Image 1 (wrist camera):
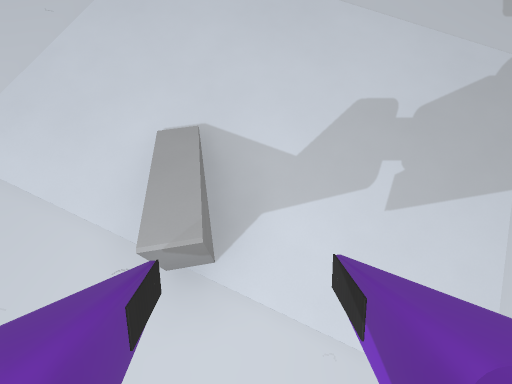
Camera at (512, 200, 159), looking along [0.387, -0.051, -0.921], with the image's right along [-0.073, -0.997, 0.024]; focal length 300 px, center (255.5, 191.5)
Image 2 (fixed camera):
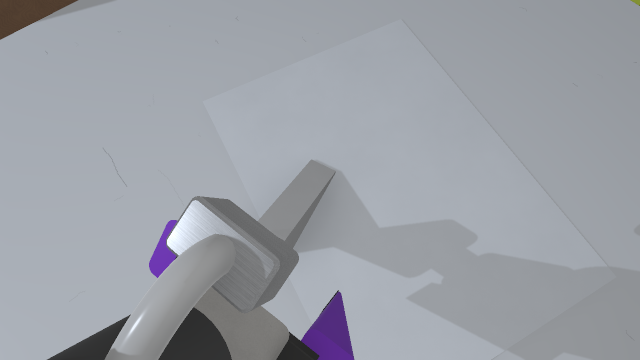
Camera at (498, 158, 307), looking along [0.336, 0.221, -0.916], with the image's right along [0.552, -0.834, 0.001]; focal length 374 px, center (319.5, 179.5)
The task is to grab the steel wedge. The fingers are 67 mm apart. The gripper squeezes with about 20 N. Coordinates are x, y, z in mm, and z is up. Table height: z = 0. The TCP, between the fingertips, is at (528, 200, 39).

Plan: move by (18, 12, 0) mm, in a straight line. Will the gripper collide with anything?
Yes
